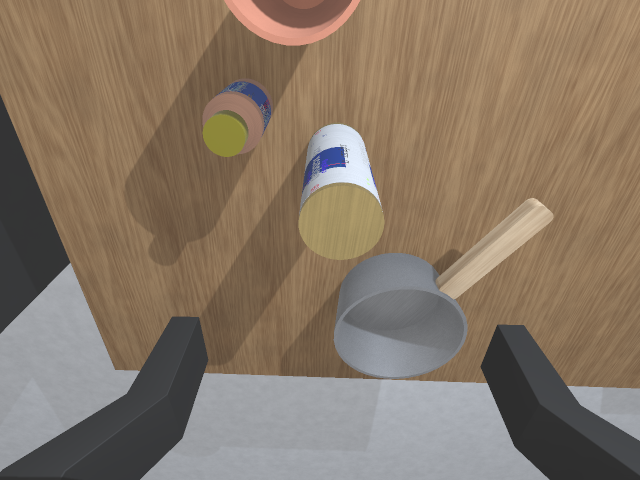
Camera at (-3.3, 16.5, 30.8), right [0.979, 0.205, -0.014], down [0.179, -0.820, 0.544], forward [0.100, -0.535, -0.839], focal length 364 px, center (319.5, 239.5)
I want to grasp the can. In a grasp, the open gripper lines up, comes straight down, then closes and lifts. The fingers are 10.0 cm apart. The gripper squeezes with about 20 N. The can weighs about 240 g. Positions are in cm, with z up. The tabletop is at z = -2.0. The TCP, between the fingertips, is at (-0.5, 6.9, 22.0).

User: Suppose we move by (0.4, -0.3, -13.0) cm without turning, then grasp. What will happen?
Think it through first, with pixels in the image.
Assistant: Open fingertips: (264, 190) and (417, 194)
Their height above the table: 11.0 cm
Way in: clear.
The fingers overlap it by 2.4 cm from their tips.
Width at the pads: 5.2 cm
Once gripped, the pads press on it head-on.
Weight: about 240 g
Center of mass: (338, 181), 1.1 cm horizontally from the middle of where it's gripped
The pads can hold that.
Answer: It's held firmly, and lifts cleanly.

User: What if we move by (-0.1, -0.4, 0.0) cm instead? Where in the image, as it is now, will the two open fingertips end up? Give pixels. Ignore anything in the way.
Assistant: (201, 346) and (481, 353)

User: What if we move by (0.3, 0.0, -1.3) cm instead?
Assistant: (222, 314) and (484, 321)
